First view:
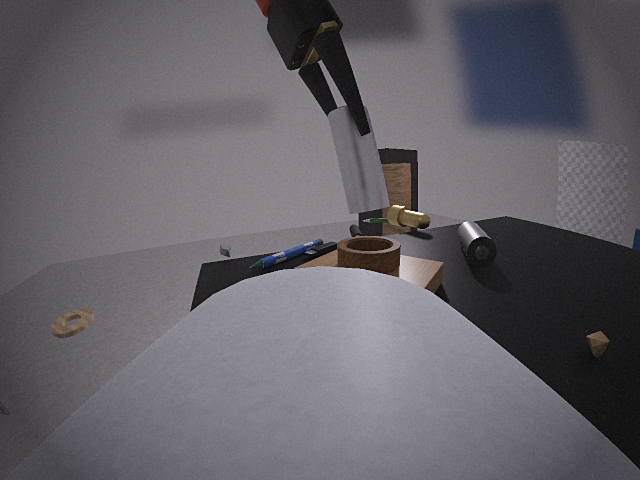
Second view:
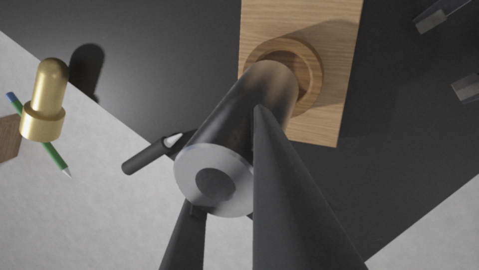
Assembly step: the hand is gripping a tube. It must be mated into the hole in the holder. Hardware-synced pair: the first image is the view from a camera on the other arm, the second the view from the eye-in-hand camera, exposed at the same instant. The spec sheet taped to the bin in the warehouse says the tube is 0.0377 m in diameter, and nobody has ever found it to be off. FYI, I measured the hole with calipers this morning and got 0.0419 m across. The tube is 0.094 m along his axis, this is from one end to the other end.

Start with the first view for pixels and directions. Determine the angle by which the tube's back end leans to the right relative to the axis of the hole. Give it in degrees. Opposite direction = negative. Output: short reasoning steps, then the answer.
Leading end at (369, 209)
50 mm back along its center line: (358, 155)
If it were straight, that would be at (367, 154)
The difference has a component of 10.1 px to the left
At about 1.12 px/mm, that's 10.1 / 1.12 = 9.0 mm
Its back end leans asin(9.0 / 50) = 10° that way, so its leading end points to the right
Final answer: -10
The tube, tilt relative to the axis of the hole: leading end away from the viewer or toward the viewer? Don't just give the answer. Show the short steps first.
If it were straight, the tube would be seen about 82° from end-on
It's seen about 87° from end-on
Its back end leans 87 - 82 = 5° away from the viewer, so its leading end points toward the viewer
Final answer: Toward
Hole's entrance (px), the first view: (368, 243)
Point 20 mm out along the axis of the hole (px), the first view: (368, 222)
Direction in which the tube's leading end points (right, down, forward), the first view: [0.21, 0.97, 0.13]
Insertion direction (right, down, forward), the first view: [0.05, 0.96, 0.26]
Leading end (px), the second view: (268, 88)
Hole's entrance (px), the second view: (280, 80)
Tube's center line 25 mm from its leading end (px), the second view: (259, 106)
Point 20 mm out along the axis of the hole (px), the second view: (275, 85)
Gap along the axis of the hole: 31.2 mm
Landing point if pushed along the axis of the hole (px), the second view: (278, 80)
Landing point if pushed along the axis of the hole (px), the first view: (369, 243)
